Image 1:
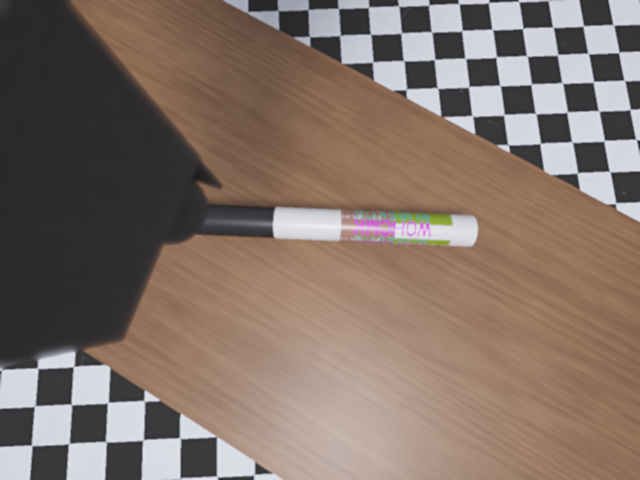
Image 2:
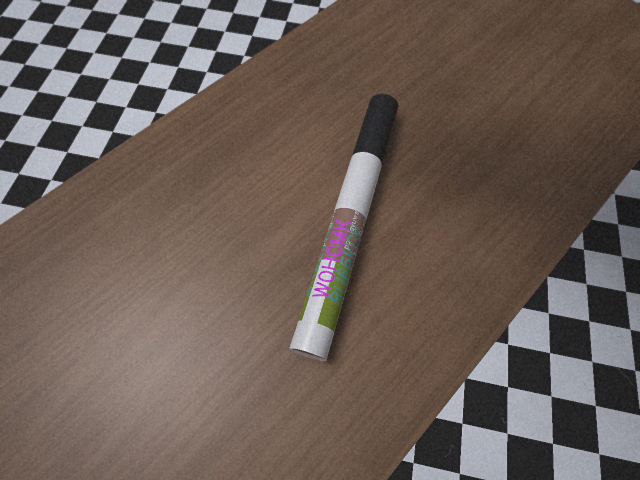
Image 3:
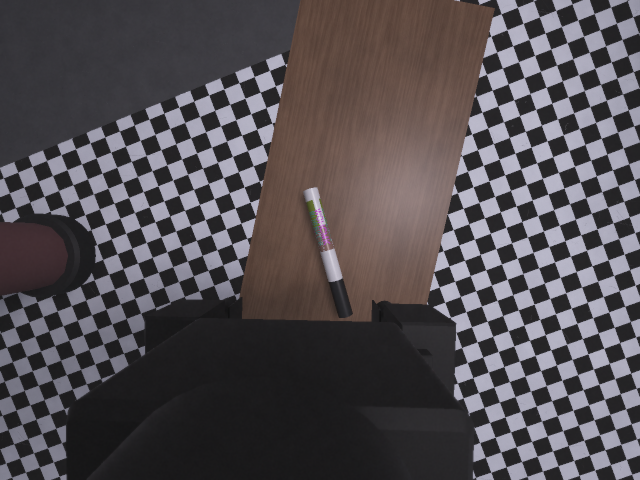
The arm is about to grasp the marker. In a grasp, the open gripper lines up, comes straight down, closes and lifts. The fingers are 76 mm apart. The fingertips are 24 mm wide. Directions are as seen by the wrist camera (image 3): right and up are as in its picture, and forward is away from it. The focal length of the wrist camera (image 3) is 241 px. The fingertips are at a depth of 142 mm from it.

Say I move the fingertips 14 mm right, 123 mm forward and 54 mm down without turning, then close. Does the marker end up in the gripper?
No

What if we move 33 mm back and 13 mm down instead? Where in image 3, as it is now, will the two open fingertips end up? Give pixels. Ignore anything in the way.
[218, 368] and [387, 373]

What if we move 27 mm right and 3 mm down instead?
[288, 322] and [418, 325]

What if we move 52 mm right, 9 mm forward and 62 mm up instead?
[329, 213] and [452, 214]

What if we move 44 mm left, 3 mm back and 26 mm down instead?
[164, 363] and [296, 367]

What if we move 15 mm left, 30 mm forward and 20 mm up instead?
[235, 274] and [341, 276]

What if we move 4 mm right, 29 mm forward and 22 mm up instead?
[261, 273] and [368, 275]

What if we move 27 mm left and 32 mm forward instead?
[218, 302] and [323, 305]

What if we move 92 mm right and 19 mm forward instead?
[389, 307] and [504, 310]
